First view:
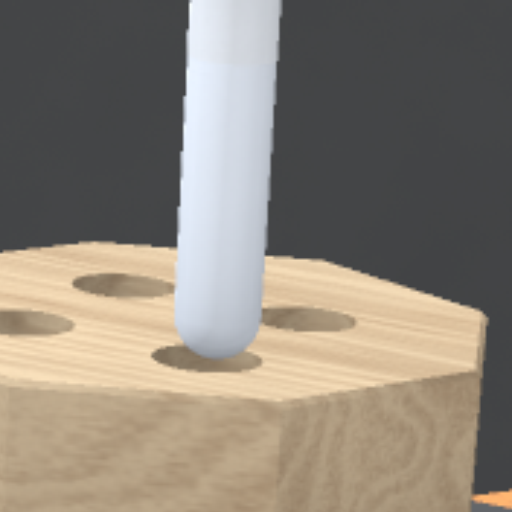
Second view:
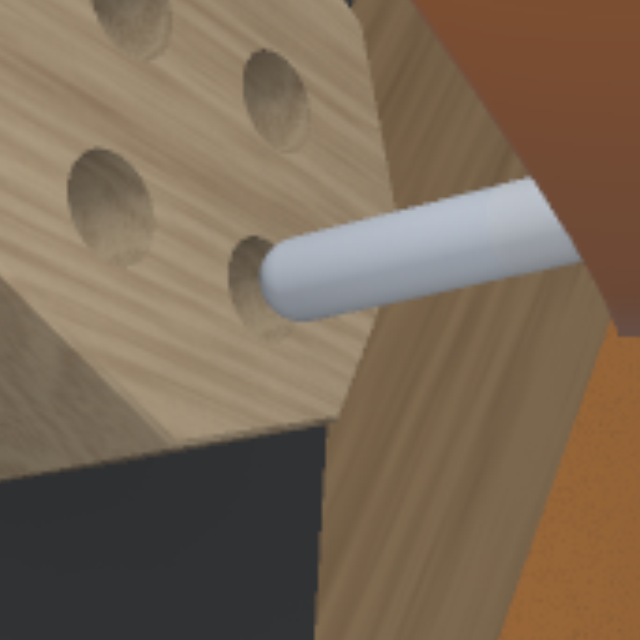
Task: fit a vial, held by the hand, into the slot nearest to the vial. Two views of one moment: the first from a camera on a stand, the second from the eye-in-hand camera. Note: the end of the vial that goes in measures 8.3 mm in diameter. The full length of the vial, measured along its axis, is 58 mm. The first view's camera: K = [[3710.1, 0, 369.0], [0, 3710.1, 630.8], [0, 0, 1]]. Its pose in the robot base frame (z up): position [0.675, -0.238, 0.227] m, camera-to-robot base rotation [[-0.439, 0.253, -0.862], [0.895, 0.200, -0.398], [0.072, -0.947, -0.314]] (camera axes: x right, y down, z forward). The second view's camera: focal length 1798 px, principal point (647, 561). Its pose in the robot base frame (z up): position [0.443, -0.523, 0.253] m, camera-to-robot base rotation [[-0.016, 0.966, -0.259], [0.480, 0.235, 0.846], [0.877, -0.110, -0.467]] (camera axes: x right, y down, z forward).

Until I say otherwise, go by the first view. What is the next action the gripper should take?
It's lined up and straight, so push it straight in.
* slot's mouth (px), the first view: (207, 358)
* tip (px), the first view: (215, 357)
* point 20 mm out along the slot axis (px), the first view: (219, 150)
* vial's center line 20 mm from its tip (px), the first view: (227, 148)
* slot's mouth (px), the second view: (264, 289)
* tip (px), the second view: (270, 287)
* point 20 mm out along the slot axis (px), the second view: (430, 251)
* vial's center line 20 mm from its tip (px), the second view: (435, 248)
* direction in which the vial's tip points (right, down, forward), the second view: [-0.88, 0.11, 0.47]
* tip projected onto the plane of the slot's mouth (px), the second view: (268, 287)
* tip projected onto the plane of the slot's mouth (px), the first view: (215, 358)

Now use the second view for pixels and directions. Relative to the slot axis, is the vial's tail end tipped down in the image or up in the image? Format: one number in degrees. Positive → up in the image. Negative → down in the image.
0
